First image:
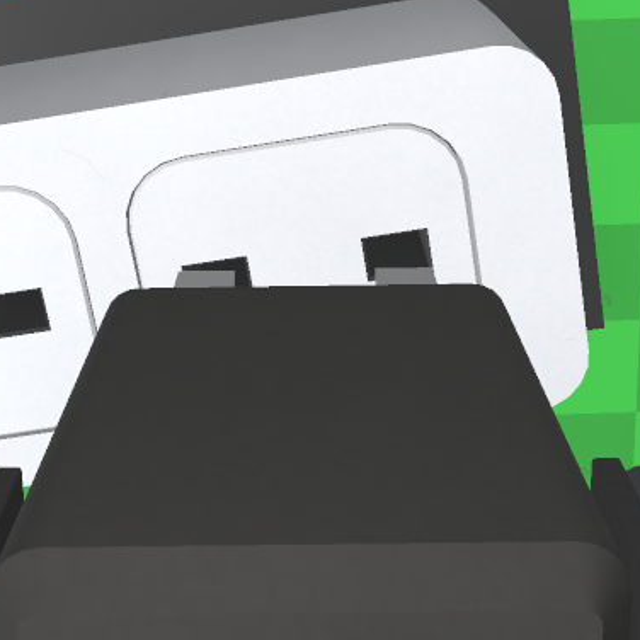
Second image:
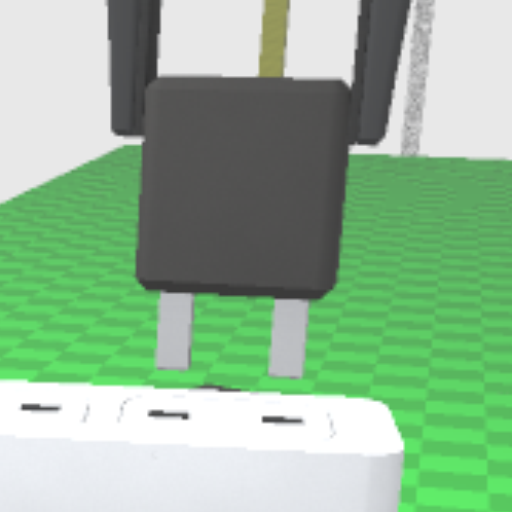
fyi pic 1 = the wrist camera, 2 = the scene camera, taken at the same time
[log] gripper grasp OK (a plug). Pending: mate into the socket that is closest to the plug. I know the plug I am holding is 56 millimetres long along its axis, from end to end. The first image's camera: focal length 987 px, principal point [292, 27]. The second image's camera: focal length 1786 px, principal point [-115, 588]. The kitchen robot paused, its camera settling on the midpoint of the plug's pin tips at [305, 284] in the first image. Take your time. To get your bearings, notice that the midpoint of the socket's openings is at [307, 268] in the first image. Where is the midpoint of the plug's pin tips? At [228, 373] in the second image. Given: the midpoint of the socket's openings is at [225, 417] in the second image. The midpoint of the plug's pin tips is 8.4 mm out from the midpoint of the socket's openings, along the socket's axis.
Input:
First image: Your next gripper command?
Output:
Swing the plug's back end 3° away from the viewer, pivoting on its tip. Roll it 8° anticlockwise, as seen from its back end. Shift the plug 2 mm away from the viewer. Then guide it straight in.
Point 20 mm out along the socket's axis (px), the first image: [310, 357]
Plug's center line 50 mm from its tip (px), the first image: [308, 621]
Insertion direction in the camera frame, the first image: [0.00, -0.21, 0.98]
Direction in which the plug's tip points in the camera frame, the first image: [0.01, -0.16, 0.99]
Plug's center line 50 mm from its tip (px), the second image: [248, 109]
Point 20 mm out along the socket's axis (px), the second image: [233, 316]
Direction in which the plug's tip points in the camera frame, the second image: [-0.02, 0.96, 0.28]
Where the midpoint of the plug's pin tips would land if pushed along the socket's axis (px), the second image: [225, 414]
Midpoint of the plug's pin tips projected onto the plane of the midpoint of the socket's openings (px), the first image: [304, 252]
